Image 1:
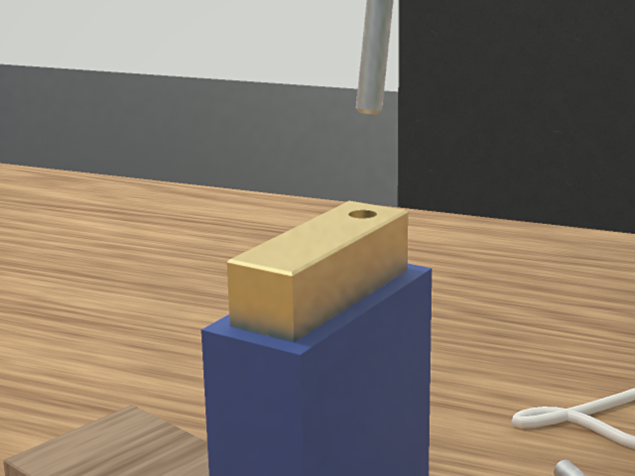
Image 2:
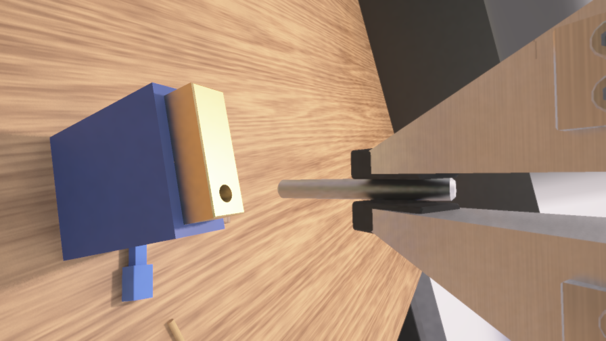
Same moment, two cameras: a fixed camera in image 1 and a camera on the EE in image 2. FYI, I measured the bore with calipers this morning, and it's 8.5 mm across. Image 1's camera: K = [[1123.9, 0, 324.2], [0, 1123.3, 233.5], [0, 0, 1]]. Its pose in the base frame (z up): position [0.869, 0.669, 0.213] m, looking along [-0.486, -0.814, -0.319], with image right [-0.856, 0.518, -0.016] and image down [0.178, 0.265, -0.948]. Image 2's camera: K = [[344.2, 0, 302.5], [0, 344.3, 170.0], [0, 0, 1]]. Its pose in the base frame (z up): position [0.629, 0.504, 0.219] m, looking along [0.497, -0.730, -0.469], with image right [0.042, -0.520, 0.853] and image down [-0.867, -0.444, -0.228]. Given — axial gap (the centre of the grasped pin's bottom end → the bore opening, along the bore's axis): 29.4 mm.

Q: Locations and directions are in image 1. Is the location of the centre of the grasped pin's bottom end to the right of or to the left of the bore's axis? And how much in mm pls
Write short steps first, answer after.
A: Leading end at x=368, y=113, bore at x=362, y=214
Gap along the axis ≈ 29.4 mm
Pushed straight in, it lands at x=368, y=210
Its miss has a component of 6.1 px right
Scale that way ≈ 3.38 px/mm
Offset = 6.1 / 3.38 = 1.8 mm
Final answer: Right, 1.8 mm
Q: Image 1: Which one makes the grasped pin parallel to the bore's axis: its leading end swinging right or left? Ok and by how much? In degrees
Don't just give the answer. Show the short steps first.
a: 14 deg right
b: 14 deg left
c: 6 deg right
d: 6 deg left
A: Leading end at x=368, y=113
30 mm back along its center line: x=379, y=8
If it were straight, that would be at x=368, y=8
The difference has a component of 11.2 px right
At about 3.53 px/mm, that's 11.2 / 3.53 = 3.2 mm
Its rear end leans asin(3.2 / 30) = 6° that way, so its leading end points left
Final answer: c
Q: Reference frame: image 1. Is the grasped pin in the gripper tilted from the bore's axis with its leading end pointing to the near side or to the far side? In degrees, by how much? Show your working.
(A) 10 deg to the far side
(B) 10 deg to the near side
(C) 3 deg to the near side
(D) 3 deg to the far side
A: If it were straight, the grasped pin would be seen about 78° from end-on
It's seen about 88° from end-on
Its rear end leans 88 - 78 = 10° to the far side, so its leading end points to the near side
Final answer: B
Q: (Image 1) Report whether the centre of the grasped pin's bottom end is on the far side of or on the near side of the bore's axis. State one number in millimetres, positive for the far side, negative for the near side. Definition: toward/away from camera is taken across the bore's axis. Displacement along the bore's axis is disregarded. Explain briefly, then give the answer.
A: Image 1: leading end at x=368, y=113, bore at x=362, y=214
Image 2: leading end at x=280, y=188, bore at x=225, y=193
Let g be the gap along the axis, d the offset away from image 1's camera, and s the offset to the right in image 1
s ≈ 1.8 mm
In image 1 it looks 29.2 mm out along the axis: 0.95 g + 0.3 d = 29.2
In image 2 it looks 4.0 mm across the axis (down is positive): 0.92 d + 0.39 s = 4.0
Solving: g = 29.6 mm, d = 3.6 mm
Final answer: 3.6
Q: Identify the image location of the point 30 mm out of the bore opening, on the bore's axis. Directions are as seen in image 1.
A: x=362, y=114
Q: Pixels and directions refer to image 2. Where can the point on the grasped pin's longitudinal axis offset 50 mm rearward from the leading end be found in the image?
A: x=402, y=188
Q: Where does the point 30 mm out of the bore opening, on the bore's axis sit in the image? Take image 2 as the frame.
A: x=279, y=179
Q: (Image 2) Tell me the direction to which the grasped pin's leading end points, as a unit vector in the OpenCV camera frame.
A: [-0.87, 0.03, 0.49]
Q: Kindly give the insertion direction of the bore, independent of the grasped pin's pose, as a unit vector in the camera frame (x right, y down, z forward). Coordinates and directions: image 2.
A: [-0.85, 0.23, 0.47]
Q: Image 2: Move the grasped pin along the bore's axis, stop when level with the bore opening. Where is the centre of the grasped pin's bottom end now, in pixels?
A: x=227, y=202
